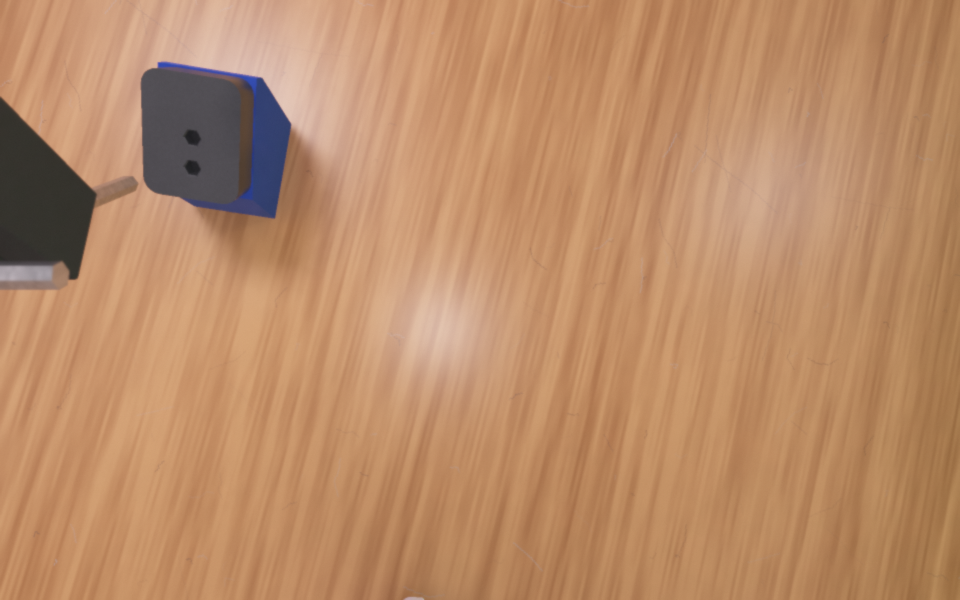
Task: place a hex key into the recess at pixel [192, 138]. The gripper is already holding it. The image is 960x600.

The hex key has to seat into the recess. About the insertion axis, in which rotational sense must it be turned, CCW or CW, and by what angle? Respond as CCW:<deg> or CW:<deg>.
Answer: CW:9
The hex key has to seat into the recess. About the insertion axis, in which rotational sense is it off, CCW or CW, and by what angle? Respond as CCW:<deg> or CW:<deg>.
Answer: CCW:9
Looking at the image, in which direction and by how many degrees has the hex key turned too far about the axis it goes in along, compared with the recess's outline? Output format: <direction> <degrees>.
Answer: counterclockwise 9
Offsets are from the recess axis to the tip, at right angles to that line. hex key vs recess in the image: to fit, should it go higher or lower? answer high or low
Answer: high
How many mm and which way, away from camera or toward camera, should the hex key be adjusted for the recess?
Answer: 3.2 mm toward the camera.
